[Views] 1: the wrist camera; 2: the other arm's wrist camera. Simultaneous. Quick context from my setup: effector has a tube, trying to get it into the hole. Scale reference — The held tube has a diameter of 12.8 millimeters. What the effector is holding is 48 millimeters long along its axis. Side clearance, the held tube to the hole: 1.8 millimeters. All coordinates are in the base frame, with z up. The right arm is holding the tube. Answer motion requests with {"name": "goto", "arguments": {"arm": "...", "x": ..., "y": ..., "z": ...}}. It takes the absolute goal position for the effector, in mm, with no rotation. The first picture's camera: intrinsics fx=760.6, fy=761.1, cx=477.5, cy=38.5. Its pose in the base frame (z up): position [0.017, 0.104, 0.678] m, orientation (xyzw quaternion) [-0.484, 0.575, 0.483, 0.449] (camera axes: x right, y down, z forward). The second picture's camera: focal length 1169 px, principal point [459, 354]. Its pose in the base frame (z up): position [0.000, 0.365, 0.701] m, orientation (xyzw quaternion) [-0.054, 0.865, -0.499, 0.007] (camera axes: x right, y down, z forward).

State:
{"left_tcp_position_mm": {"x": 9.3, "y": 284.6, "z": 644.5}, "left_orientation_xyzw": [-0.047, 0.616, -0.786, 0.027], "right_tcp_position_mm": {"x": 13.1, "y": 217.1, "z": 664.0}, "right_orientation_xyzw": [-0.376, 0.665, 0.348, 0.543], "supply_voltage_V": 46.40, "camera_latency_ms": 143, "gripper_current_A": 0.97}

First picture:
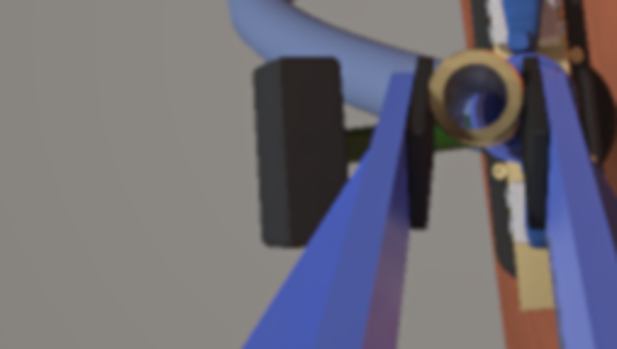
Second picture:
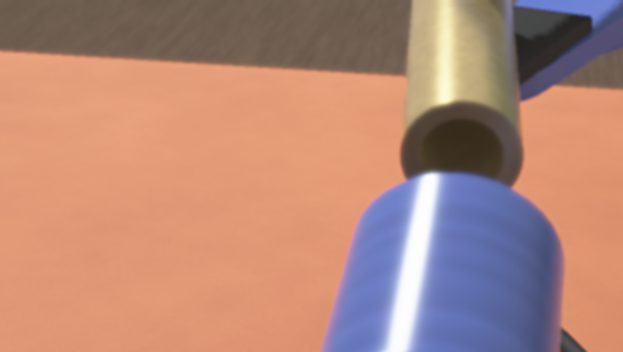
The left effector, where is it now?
{"x": 9.3, "y": 284.6, "z": 644.5}
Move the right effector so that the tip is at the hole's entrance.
{"name": "goto", "arguments": {"arm": "right", "x": 12.4, "y": 225.1, "z": 655.9}}
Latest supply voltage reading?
46.40 V
